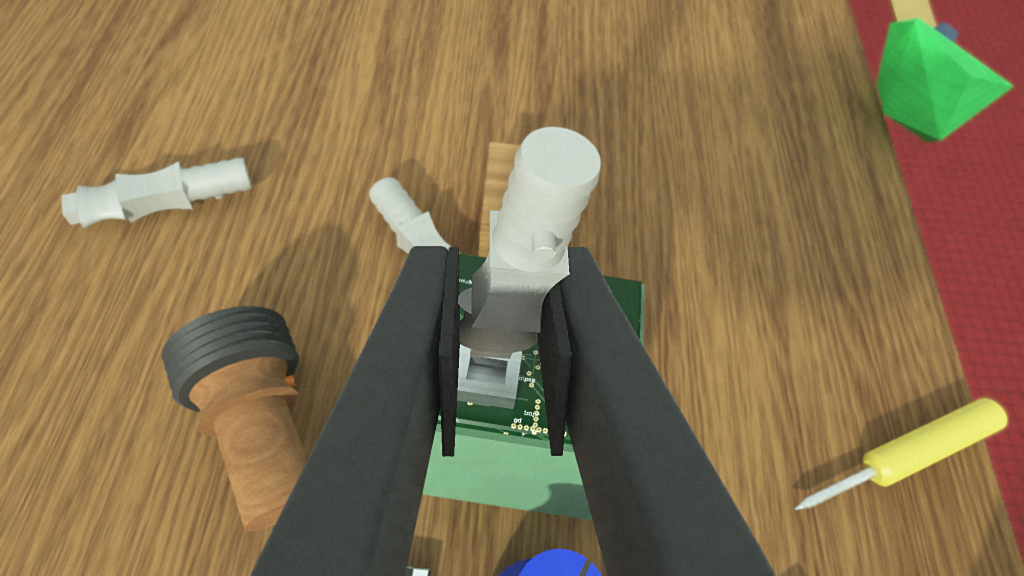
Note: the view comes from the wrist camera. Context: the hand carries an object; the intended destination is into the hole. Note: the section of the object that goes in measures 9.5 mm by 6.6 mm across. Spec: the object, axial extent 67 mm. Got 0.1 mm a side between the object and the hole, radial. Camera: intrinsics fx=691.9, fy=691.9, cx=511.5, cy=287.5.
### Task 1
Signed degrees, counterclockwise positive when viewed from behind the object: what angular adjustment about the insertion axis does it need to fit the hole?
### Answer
-8

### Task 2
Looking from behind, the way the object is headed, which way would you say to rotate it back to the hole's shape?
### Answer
Clockwise.

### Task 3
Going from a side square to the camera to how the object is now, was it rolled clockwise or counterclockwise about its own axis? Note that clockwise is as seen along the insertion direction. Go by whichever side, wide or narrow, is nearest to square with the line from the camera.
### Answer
Counterclockwise

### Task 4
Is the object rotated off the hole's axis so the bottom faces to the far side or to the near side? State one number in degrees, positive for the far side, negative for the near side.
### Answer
0

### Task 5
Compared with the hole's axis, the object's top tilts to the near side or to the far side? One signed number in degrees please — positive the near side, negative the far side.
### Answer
0

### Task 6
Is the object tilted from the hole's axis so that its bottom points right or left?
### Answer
Left
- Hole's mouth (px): (487, 369)
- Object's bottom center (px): (489, 345)
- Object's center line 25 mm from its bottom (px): (509, 292)
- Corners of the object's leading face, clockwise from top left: (471, 332), (508, 335), (508, 358), (470, 356)
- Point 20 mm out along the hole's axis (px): (491, 332)
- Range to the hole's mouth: 17.7 cm
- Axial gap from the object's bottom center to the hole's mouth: 13.5 mm
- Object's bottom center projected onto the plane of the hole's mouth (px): (486, 370)
